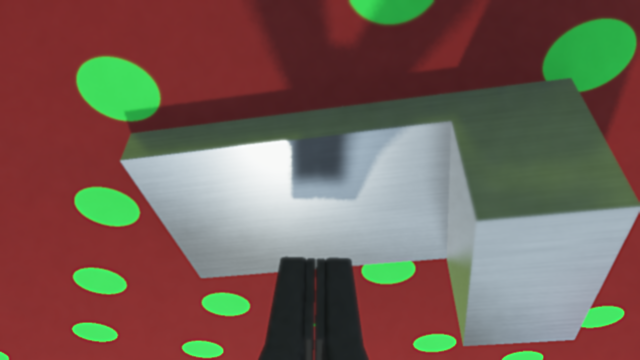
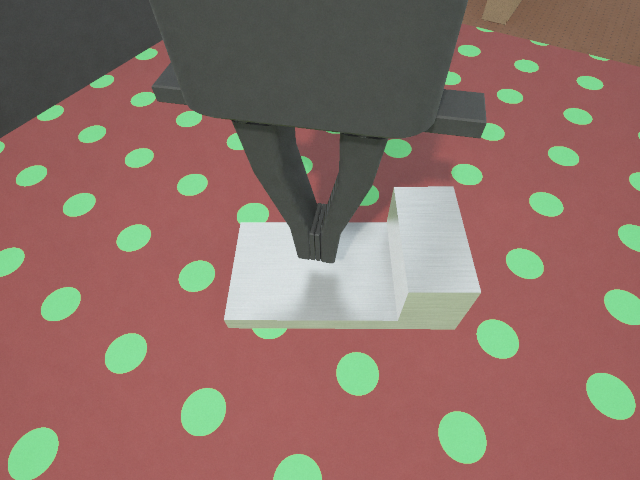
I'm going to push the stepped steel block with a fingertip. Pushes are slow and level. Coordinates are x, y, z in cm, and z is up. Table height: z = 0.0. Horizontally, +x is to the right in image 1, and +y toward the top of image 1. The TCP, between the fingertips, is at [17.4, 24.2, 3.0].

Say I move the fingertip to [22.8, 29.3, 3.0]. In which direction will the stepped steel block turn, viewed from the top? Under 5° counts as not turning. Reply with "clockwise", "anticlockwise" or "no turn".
clockwise

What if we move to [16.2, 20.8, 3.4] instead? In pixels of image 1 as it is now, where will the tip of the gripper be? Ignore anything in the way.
[277, 342]

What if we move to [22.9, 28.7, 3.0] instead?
[605, 157]

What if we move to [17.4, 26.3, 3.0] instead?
[316, 228]
